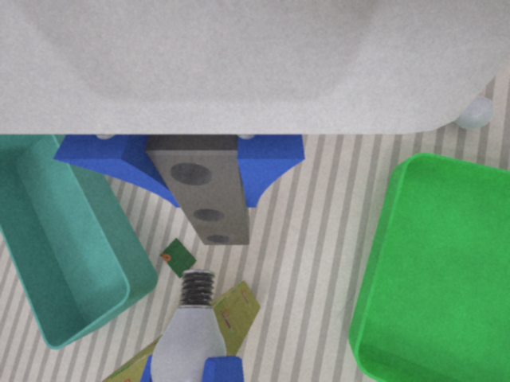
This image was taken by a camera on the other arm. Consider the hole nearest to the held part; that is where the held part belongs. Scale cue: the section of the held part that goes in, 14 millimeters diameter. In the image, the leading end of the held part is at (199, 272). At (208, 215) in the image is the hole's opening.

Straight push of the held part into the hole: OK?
Not yet. Move the held part 1.5 mm right and 3.4 mm to the near side. Then slide it straight in.
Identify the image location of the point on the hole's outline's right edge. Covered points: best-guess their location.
(224, 216)
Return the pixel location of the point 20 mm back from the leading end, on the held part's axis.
(193, 326)
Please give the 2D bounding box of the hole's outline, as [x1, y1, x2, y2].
[193, 209, 224, 221]
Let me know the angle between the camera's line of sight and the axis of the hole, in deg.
67
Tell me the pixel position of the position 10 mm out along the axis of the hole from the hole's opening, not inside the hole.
(206, 236)
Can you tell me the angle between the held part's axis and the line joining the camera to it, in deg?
80
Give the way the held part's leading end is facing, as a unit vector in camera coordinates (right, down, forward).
[0.00, -0.87, 0.49]
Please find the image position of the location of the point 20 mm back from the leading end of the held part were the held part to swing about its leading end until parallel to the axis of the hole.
(193, 326)
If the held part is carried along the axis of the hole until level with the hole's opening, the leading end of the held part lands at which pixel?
(205, 218)
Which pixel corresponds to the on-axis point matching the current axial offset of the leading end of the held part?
(203, 271)
